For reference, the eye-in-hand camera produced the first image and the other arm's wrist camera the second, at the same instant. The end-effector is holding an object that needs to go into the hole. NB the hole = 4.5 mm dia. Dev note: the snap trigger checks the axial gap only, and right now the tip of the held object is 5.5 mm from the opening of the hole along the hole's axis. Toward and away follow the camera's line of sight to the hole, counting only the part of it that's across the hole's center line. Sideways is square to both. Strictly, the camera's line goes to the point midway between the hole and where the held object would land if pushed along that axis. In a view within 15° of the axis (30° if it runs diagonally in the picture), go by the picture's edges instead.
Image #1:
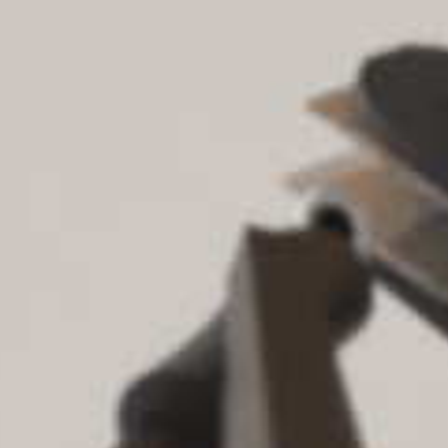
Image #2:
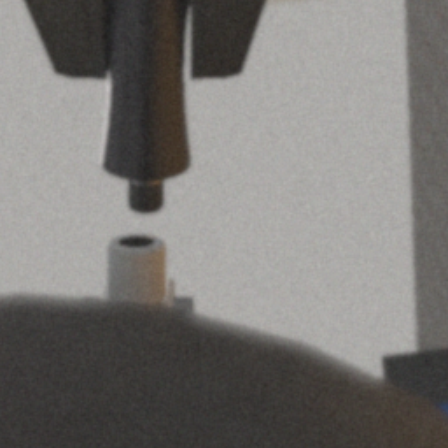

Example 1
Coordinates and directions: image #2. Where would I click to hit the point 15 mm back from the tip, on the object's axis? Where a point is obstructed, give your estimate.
(146, 86)
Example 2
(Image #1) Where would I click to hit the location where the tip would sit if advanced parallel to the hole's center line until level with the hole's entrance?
(371, 235)
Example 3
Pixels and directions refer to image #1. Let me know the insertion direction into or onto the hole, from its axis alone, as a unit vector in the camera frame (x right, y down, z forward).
[0.57, -0.40, 0.72]
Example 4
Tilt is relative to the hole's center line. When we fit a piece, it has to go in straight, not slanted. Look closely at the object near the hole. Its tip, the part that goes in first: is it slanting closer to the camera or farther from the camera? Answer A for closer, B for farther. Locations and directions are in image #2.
B
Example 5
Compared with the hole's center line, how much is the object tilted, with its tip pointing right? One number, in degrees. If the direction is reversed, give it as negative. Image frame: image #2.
-0.5
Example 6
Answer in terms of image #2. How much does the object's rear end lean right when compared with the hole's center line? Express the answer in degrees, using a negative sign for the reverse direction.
0.5
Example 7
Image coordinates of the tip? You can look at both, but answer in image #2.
(145, 205)
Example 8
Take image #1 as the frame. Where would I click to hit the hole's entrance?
(333, 228)
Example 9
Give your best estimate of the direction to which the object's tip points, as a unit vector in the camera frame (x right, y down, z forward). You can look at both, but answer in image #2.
[-0.02, 0.95, 0.31]
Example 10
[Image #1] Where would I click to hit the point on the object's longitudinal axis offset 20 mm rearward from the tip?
(241, 371)
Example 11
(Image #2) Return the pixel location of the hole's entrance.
(136, 241)
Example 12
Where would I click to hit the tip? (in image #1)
(337, 257)
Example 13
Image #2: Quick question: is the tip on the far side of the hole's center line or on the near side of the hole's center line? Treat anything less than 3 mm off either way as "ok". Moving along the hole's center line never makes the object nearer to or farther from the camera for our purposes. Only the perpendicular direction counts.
near side
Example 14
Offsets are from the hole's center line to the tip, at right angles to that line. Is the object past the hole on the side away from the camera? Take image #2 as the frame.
No
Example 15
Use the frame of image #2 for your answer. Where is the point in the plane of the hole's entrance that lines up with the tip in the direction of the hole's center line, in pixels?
(146, 251)
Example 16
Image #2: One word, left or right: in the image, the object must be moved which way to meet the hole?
left
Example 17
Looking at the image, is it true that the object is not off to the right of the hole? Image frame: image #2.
No
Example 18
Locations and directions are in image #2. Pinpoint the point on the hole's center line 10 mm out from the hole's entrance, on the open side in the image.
(135, 161)
